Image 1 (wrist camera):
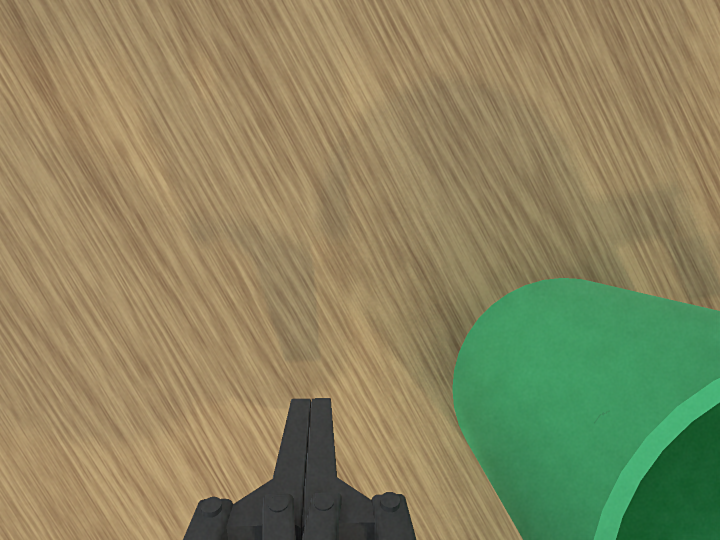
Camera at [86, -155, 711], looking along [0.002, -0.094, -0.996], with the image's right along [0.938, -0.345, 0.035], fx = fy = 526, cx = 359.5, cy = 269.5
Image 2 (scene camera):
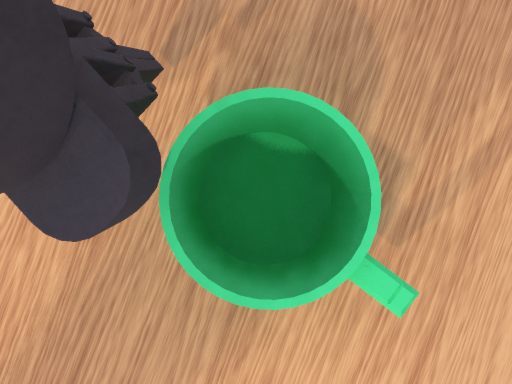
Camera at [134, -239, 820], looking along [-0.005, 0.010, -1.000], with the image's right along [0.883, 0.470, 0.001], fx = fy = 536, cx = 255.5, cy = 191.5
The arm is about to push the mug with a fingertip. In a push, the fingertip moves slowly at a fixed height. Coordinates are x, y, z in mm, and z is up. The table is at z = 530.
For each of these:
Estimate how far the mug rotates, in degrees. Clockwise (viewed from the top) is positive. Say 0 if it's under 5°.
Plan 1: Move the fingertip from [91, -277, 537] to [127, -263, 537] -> -11
